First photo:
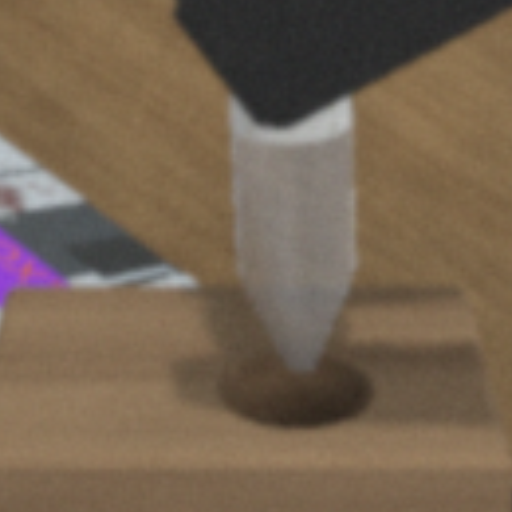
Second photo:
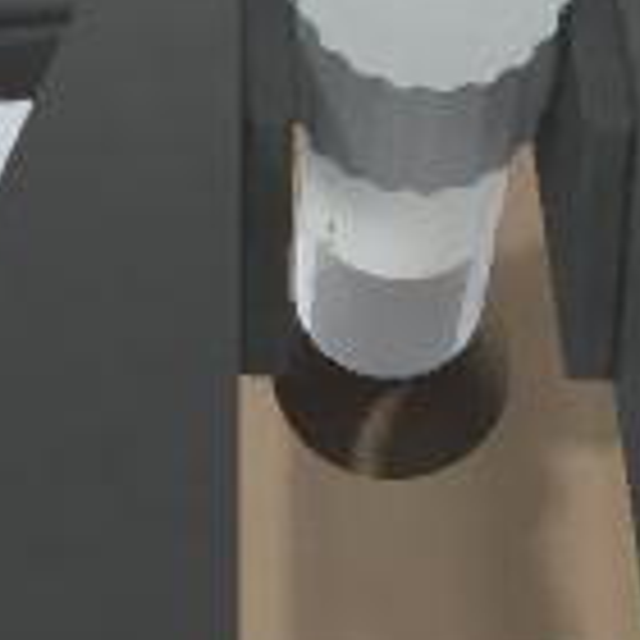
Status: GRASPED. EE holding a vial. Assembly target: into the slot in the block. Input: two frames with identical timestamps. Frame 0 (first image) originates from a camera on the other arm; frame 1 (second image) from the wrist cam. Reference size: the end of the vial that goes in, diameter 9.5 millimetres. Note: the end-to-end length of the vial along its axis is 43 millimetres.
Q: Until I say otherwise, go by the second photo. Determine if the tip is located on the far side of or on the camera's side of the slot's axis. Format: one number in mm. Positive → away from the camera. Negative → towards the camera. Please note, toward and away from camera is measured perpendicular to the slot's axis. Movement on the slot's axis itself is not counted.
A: -0.5
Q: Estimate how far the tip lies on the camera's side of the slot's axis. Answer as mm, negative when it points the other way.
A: 0.5
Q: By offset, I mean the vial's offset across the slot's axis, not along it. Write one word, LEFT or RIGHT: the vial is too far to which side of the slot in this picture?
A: LEFT
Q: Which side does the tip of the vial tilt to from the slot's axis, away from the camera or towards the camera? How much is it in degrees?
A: 3° towards
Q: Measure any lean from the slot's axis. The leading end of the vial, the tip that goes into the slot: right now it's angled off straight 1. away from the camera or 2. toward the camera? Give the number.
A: 2
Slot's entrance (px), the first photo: (295, 389)
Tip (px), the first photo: (300, 365)
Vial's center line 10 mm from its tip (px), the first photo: (296, 250)
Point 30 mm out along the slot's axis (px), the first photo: (297, 41)
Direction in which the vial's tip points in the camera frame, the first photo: [0.04, 0.98, 0.19]
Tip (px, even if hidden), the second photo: (380, 354)
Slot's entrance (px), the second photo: (391, 363)
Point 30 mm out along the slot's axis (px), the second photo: (418, 139)
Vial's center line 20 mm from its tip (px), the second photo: (401, 193)
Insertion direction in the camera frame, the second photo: [-0.02, 0.44, 0.90]
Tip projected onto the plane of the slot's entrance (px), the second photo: (378, 371)
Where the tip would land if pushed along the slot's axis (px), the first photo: (300, 393)
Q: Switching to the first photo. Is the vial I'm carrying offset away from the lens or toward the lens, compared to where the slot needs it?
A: It's offset toward the lens.
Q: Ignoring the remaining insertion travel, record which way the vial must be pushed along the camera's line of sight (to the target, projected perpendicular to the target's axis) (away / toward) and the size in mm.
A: Away, 0.7 mm
